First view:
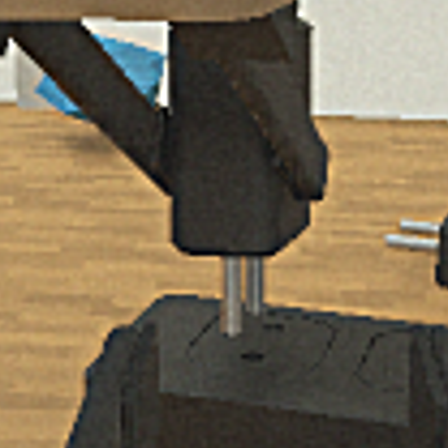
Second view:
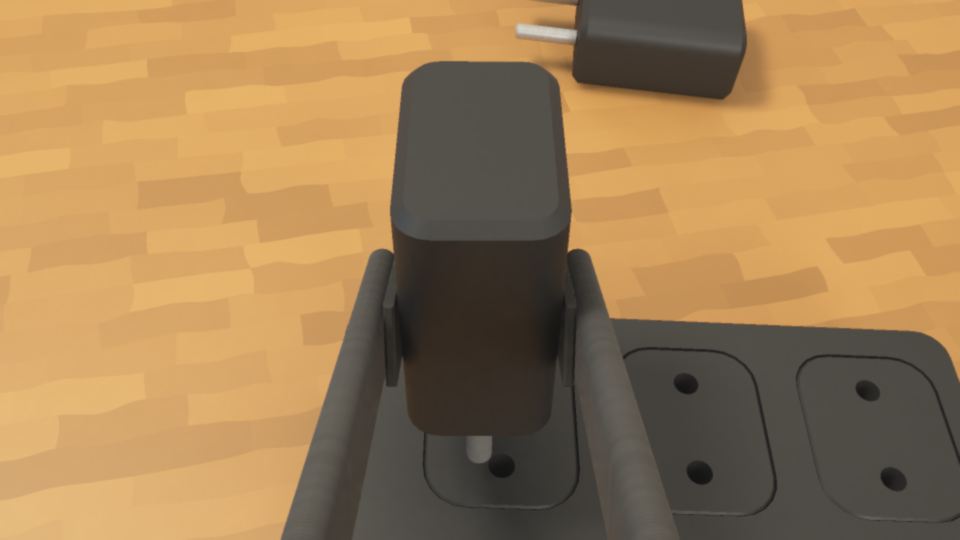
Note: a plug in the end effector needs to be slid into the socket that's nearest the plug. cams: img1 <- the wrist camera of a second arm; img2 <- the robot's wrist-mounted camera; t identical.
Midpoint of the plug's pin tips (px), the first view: (244, 323)
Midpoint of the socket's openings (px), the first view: (263, 341)
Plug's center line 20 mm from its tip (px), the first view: (244, 232)
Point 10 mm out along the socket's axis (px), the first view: (265, 298)
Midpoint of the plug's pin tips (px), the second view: (479, 409)
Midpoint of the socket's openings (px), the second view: (501, 419)
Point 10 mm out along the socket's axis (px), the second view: (505, 391)
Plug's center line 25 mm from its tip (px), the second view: (479, 321)
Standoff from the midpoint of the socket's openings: 3.9 mm
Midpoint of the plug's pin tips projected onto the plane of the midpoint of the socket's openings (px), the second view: (477, 420)
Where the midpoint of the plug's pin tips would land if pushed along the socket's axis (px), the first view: (243, 339)
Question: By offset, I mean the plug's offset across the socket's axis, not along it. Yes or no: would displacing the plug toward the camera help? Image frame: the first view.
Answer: Yes
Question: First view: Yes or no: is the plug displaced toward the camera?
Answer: No
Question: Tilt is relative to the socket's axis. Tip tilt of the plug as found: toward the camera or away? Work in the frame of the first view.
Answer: As found, the tip is tilted 6° toward the camera.
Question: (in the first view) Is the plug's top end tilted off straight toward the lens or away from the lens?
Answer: Away from the lens, 6 degrees.
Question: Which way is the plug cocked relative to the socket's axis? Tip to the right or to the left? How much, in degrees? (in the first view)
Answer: Right, 2 degrees
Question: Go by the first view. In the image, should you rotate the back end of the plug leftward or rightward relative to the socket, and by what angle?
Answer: Rightward, 2°
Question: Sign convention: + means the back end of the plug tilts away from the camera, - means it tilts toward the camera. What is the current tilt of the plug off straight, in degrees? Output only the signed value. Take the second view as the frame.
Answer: +5
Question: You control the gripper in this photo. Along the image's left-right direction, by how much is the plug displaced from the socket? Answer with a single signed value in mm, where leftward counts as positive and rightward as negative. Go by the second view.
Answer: +4.3 mm
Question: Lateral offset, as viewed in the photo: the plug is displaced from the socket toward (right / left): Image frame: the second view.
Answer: Left
